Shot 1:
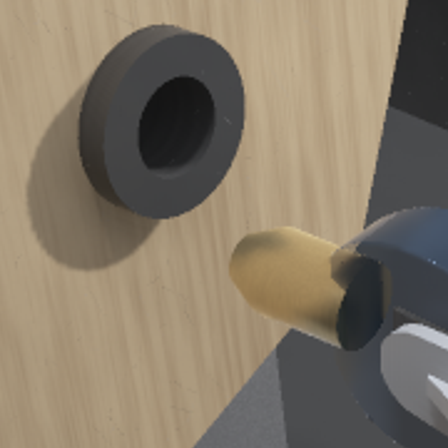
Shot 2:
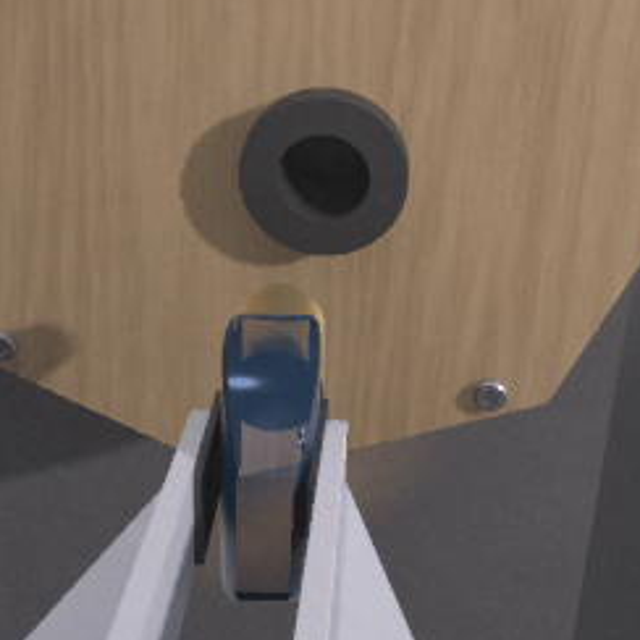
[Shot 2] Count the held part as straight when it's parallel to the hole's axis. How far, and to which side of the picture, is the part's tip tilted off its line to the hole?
5.6° to the left
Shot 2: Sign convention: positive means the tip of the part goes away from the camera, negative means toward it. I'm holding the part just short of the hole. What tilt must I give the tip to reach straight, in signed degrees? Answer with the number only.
3.8
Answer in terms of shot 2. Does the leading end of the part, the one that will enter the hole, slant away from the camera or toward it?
toward
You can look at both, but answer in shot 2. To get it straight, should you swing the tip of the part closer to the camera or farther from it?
farther
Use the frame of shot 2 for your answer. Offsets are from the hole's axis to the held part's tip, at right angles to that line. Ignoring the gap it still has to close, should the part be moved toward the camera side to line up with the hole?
Yes
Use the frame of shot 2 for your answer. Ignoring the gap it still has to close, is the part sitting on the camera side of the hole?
No
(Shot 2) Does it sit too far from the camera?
Yes.
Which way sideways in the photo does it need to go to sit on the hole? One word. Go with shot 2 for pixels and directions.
right
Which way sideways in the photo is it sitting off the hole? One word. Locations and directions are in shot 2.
left
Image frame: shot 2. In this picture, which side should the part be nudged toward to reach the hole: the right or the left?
It should be nudged toward the right.
